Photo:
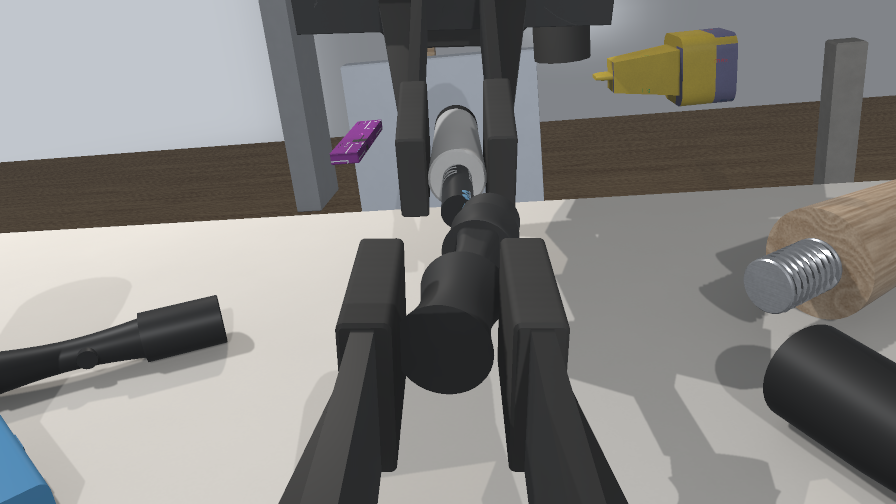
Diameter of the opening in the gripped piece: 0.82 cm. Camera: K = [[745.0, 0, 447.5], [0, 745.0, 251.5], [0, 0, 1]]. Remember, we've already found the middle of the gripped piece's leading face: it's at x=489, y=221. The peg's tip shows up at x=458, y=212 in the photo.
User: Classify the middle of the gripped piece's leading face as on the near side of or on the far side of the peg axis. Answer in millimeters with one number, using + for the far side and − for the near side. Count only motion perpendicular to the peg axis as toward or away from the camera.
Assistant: +2.2

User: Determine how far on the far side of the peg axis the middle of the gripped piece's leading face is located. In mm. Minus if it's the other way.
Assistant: +2.2

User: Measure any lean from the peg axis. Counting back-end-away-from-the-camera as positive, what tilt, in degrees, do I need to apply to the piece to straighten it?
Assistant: -5 degrees

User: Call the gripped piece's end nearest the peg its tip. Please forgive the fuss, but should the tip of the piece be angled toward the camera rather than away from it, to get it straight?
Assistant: No
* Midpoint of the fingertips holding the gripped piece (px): x=452, y=302
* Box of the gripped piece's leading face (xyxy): [460, 192, 520, 249]
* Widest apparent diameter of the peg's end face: 35 px
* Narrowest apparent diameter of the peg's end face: 33 px
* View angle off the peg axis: 15 degrees
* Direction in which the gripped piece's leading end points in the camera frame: [0.18, -0.40, 0.90]
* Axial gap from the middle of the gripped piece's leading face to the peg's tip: 1.9 mm
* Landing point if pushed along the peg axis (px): x=489, y=218
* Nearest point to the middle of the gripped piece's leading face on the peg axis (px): x=458, y=214
